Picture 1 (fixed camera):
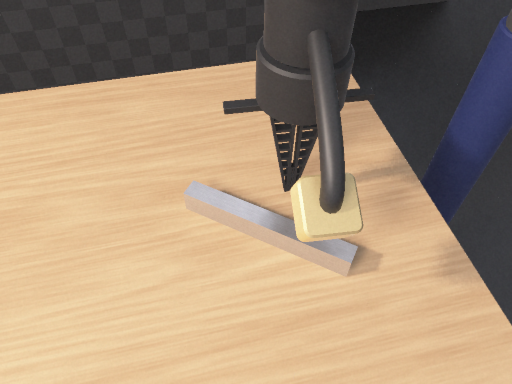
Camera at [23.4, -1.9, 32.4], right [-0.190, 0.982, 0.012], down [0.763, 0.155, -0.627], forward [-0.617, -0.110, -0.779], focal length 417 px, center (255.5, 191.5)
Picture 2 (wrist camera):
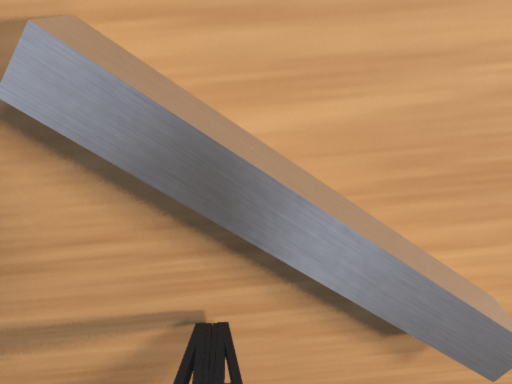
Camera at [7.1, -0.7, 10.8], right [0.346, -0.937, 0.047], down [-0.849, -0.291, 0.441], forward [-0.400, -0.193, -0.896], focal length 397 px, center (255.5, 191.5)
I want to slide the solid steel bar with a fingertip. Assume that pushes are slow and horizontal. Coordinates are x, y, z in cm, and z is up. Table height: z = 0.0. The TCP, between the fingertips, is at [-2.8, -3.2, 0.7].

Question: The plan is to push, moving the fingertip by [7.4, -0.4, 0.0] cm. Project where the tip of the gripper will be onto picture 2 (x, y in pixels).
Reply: [310, 136]

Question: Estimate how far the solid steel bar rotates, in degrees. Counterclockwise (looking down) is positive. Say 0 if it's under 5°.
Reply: -21
